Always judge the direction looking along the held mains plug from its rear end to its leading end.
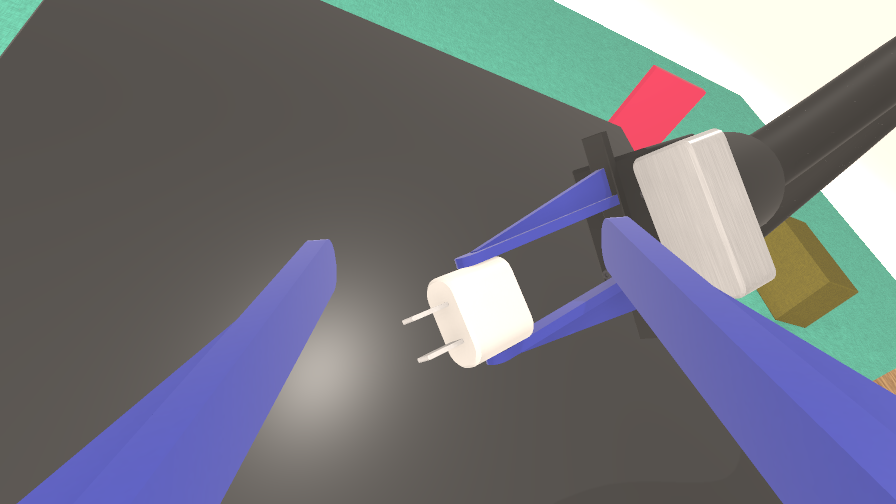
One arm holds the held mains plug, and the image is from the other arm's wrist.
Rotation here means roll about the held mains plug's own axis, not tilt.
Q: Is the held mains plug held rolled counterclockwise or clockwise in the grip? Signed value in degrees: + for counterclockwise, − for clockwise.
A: -9.1
